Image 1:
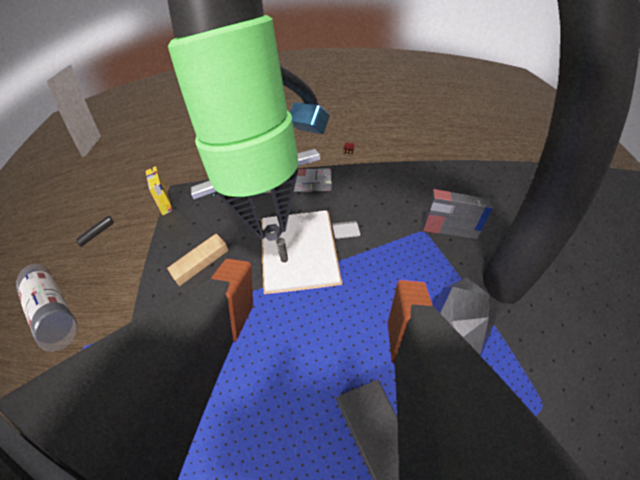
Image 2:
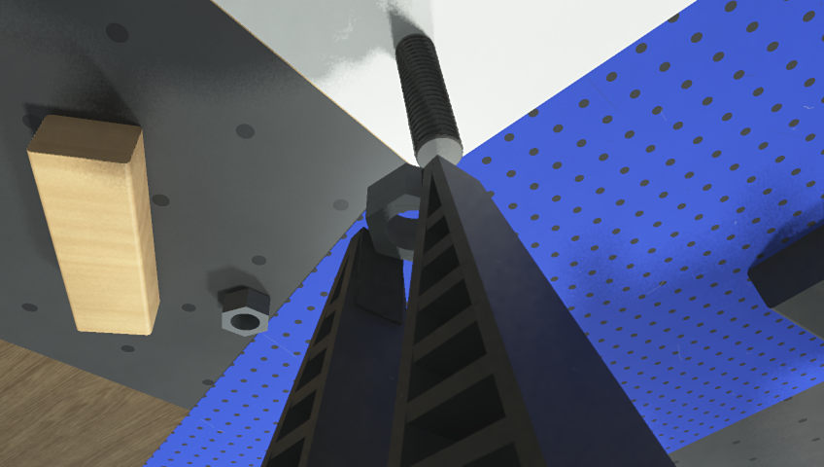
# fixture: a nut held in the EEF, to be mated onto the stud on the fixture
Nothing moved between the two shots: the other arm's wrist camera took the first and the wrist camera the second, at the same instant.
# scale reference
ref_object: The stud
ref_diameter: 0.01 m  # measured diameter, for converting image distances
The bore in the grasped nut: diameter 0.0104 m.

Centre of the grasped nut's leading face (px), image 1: (273, 235)
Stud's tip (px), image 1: (280, 241)
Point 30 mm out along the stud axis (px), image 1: (276, 223)
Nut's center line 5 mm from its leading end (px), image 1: (272, 231)
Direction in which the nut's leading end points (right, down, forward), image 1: [0.09, 0.66, 0.75]
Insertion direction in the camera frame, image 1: [0.01, 0.57, 0.82]
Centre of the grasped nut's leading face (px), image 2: (414, 199)
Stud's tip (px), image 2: (439, 155)
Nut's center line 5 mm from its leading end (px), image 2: (414, 217)
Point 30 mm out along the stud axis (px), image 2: (468, 277)
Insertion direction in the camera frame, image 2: [-0.13, -0.76, 0.64]
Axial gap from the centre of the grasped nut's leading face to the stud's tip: 9 mm
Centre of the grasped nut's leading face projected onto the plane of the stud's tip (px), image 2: (408, 167)
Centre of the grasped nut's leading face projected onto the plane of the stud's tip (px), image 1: (274, 240)

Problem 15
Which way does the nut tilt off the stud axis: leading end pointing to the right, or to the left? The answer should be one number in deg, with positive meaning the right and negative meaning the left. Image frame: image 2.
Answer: 7

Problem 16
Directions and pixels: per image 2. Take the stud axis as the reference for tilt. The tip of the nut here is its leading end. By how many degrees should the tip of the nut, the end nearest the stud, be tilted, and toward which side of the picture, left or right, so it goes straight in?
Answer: 7° to the left

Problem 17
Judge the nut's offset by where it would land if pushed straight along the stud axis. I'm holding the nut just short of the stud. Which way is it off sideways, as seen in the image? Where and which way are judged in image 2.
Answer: Left.

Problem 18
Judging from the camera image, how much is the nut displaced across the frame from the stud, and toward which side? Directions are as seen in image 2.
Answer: 7 mm toward the left

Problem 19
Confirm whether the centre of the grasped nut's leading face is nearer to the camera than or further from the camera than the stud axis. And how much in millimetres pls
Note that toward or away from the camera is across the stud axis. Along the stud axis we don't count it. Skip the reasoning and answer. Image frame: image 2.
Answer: 1 mm further

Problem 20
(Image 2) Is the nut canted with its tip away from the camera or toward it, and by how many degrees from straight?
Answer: Tip away from the camera, 5°

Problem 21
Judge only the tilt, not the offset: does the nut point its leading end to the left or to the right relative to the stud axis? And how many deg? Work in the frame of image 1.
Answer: 3° right

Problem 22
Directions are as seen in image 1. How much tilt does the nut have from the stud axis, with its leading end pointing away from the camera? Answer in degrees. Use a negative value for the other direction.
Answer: -8

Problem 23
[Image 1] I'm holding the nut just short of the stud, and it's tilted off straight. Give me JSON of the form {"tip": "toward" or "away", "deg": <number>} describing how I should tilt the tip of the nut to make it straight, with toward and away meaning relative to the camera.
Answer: {"tip": "away", "deg": 8}

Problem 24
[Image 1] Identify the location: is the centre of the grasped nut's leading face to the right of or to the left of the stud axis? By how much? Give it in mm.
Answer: 6 mm left

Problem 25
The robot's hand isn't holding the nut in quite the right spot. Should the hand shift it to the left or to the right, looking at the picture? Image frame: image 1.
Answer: It should shift it to the right.

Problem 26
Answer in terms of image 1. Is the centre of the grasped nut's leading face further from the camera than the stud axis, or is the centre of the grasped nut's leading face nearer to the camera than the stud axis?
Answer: Further
